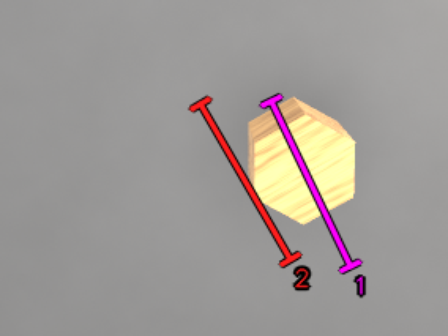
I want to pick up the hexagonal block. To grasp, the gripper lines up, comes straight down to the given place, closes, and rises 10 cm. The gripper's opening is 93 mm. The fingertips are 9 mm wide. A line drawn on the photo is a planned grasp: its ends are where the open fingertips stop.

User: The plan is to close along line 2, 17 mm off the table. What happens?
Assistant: It slips out as the fingers close.
